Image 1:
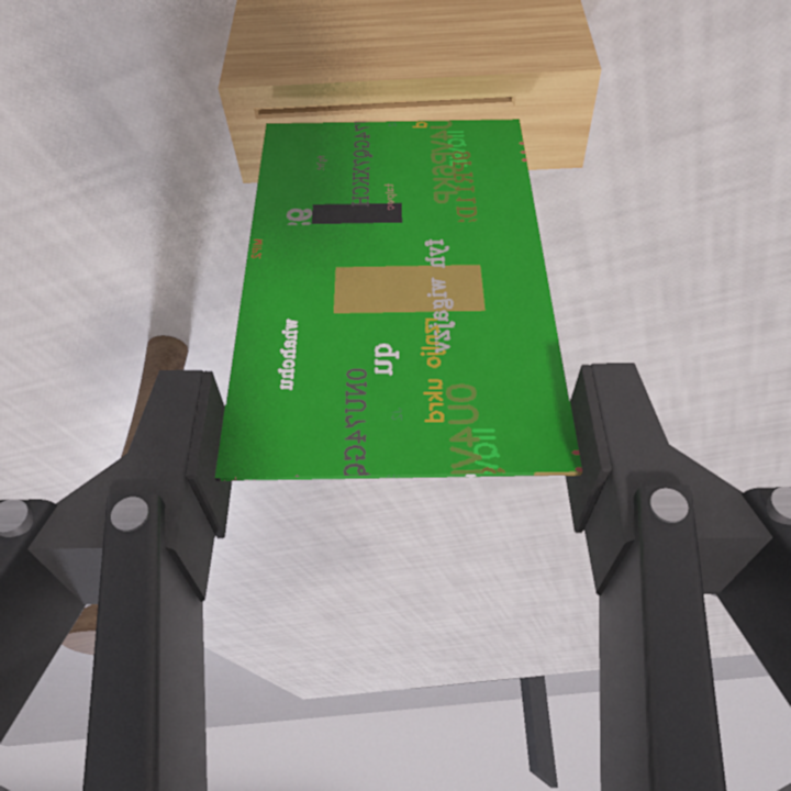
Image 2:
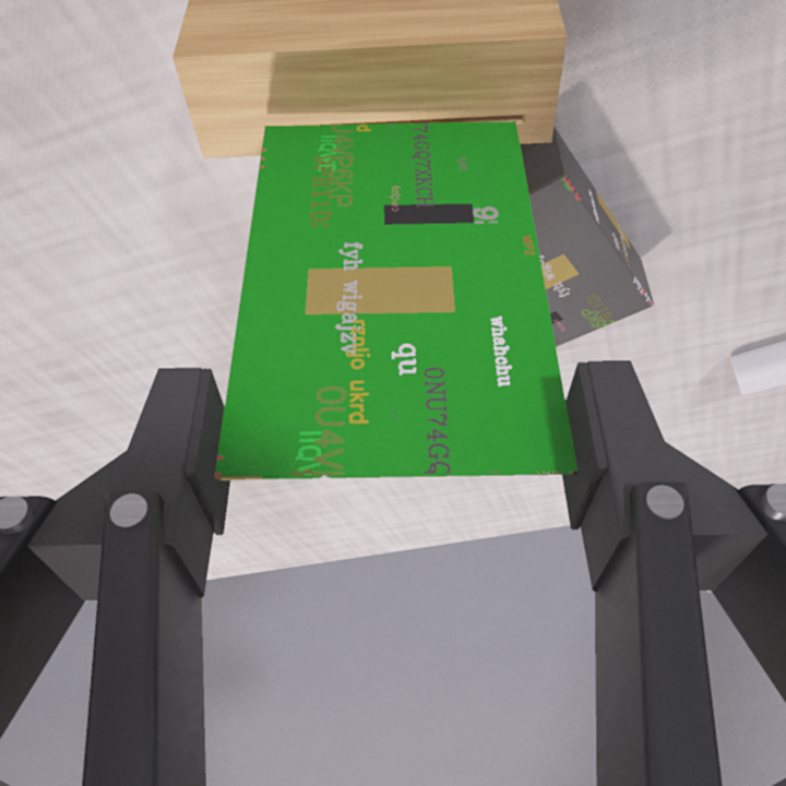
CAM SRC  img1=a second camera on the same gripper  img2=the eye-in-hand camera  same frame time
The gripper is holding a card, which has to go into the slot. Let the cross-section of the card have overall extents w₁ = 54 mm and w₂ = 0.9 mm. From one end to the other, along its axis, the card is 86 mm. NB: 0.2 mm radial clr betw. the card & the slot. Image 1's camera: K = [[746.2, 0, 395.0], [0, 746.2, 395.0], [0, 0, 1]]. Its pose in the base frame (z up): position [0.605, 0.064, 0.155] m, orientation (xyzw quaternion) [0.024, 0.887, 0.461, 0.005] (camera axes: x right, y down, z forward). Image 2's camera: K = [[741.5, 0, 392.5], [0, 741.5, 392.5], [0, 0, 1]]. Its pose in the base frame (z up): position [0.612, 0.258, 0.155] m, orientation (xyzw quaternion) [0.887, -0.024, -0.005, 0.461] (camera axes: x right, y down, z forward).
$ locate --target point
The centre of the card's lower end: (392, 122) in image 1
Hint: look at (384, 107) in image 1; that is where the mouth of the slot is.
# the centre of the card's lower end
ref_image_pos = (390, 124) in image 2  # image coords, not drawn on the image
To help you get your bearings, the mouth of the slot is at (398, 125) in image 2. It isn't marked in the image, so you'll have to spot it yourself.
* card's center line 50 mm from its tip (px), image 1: (395, 296)
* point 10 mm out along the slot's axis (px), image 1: (384, 136)
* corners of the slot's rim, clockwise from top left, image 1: (261, 110), (507, 98), (507, 104), (262, 116)
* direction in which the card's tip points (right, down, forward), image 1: [-0.01, -0.82, 0.57]
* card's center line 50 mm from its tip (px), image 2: (393, 297)
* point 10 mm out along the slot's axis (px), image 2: (399, 154)
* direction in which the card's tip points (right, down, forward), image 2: [-0.01, -0.82, 0.58]
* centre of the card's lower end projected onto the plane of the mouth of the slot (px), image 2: (390, 117)
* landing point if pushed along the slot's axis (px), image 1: (392, 115)
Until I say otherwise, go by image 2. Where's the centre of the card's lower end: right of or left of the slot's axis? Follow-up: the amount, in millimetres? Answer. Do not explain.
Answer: left, 2 mm
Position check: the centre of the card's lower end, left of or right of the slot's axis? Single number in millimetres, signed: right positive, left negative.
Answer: -2
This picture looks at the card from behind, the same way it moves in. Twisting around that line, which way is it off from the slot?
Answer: Clockwise.
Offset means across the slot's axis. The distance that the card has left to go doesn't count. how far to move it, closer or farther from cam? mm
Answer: farther, 2 mm
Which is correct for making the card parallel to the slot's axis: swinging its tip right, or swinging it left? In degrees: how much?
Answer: 0°
